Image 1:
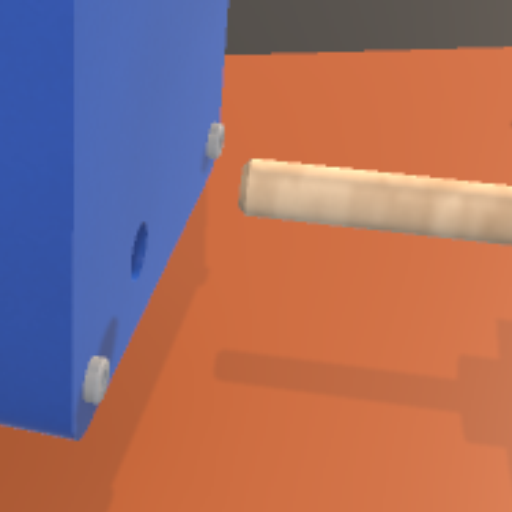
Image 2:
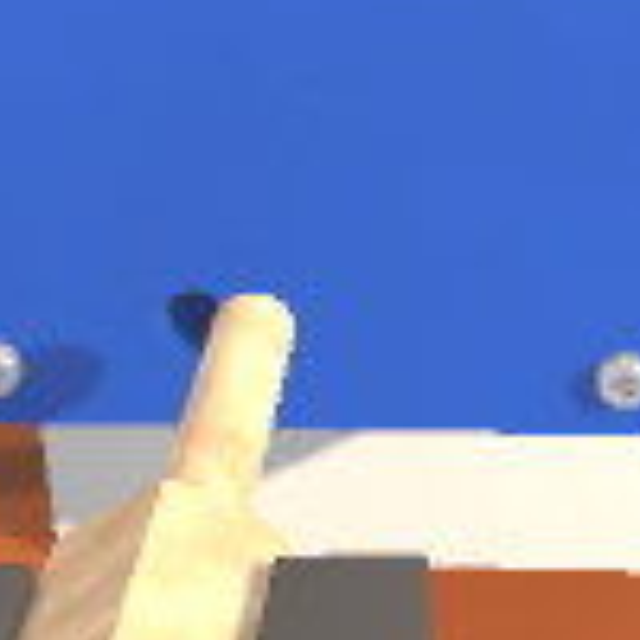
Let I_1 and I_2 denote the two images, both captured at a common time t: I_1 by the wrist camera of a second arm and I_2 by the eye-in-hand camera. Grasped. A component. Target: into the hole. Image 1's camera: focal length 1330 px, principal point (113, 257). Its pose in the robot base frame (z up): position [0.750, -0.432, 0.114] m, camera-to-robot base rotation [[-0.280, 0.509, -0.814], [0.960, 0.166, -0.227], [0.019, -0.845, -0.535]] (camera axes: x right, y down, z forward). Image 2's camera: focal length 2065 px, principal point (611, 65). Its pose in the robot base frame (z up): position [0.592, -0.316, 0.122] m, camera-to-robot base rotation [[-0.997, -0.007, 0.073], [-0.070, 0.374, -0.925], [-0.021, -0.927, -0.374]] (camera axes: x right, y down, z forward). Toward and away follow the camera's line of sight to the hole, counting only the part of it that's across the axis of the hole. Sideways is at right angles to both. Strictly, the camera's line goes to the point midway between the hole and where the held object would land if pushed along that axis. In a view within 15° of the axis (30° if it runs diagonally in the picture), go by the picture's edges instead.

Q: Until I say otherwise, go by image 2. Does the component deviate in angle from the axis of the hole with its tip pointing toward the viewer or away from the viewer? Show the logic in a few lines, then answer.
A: If it were straight, the component would be seen about 32° from end-on
It's seen about 30° from end-on
Its rear end leans 32 - 30 = 2° toward the viewer, so its tip points away from the viewer
Answer: away
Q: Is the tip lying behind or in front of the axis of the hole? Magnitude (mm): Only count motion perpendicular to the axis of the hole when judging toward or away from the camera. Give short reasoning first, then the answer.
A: Image 2: tip at (255, 323), hole at (195, 326)
Image 1: tip at (241, 186), hole at (139, 251)
Let g be the gap along the axis, d the offset away from image 2's camera, and s the offset to the right in image 2
s ≈ 4.0 mm
In image 2 it looks -2.2 mm out along the axis: 0.54 g + 0.84 d - 0.02 s = -2.2
In image 1 it looks 9.4 mm out along the axis: 0.98 g + 0.02 d + 0.21 s = 9.4
Solving: g = 8.9 mm, d = -8.2 mm
Answer: in front, 8.2 mm
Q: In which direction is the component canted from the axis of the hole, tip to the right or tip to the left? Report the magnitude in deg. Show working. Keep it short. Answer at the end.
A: Tip at (255, 323)
30 mm back along its center line: (187, 558)
If it were straight, that would be at (144, 559)
The difference has a component of 37.9 px to the right
At about 16.17 px/mm, that's 37.9 / 16.17 = 2.3 mm
Its rear end leans asin(2.3 / 30) = 4° that way, so its tip points to the left
Answer: left, 4°
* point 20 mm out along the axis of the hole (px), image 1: (331, 284)
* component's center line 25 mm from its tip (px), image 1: (486, 213)
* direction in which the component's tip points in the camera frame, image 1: [-0.98, -0.12, 0.15]
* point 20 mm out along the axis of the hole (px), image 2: (124, 463)
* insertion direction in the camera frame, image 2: [0.07, -0.37, 0.92]
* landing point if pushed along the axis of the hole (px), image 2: (281, 268)
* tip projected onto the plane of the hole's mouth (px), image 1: (159, 173)
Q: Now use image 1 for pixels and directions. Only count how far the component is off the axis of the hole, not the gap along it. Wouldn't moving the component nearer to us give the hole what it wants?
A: Yes
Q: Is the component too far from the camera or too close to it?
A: Too far from the camera, by 3.6 mm.
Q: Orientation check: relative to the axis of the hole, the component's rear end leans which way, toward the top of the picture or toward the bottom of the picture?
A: up
